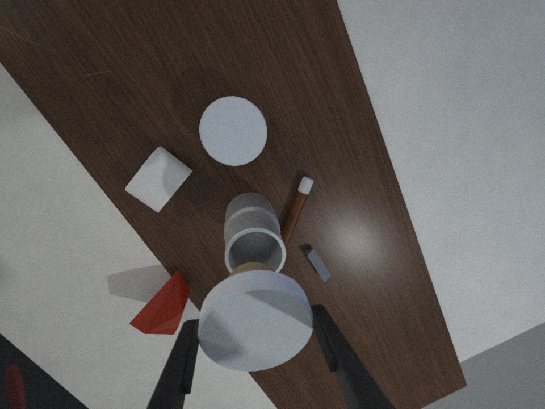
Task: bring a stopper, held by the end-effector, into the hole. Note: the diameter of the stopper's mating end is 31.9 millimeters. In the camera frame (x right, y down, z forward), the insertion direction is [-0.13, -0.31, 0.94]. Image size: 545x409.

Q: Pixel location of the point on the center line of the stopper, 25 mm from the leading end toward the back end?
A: (256, 325)
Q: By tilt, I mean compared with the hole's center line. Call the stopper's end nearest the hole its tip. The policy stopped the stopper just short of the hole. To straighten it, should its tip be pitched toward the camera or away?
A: Its tip should be pitched away from the camera.
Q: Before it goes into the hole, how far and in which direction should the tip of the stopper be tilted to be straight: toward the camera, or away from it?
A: 5.2° away from the camera
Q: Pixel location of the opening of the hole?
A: (255, 256)
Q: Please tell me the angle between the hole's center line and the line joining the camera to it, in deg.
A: 29.8°
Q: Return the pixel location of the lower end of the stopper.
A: (252, 283)
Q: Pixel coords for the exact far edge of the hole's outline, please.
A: (258, 279)
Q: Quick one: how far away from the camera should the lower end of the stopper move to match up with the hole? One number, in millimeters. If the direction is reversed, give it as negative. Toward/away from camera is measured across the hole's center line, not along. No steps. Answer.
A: 2.9
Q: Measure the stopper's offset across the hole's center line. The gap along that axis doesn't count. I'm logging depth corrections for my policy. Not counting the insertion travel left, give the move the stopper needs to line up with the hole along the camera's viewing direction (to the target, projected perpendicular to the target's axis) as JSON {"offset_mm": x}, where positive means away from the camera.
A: {"offset_mm": 2.9}
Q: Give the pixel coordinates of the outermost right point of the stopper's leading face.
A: (277, 279)
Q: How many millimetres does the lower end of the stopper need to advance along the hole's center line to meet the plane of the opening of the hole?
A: 29.7 mm
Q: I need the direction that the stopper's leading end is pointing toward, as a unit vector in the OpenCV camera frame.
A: [-0.14, -0.39, 0.91]
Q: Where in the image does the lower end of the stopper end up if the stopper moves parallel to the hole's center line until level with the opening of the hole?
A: (249, 253)
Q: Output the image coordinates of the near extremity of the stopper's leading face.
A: (249, 262)
